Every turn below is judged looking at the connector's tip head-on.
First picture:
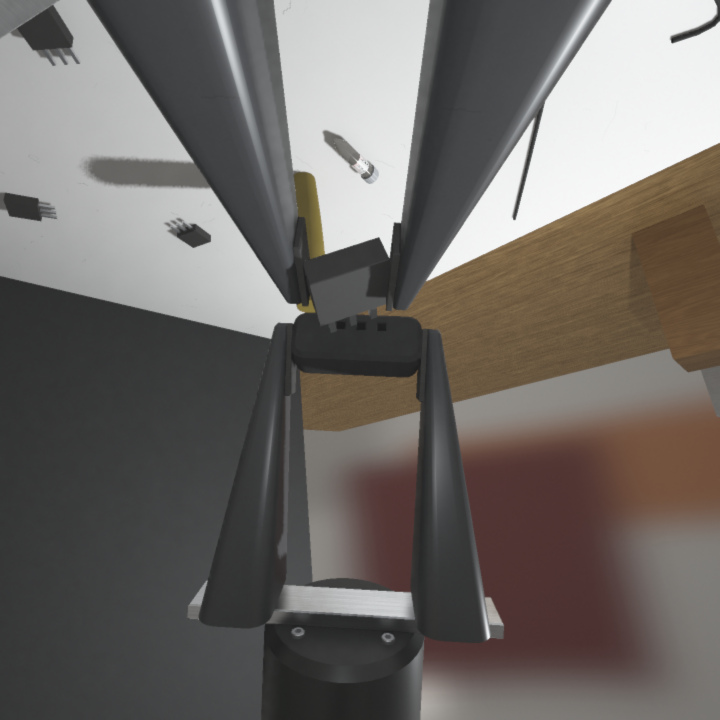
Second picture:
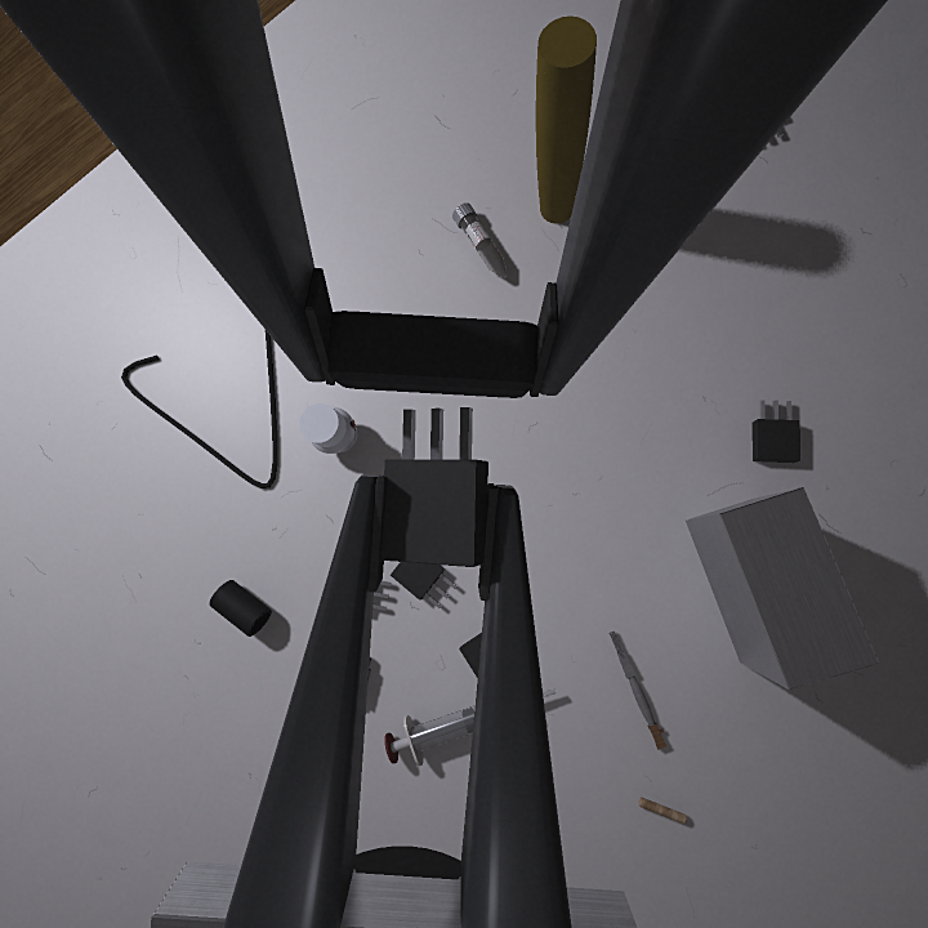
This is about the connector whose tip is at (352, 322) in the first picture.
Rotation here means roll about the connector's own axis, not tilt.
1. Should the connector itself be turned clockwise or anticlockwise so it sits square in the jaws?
anticlockwise
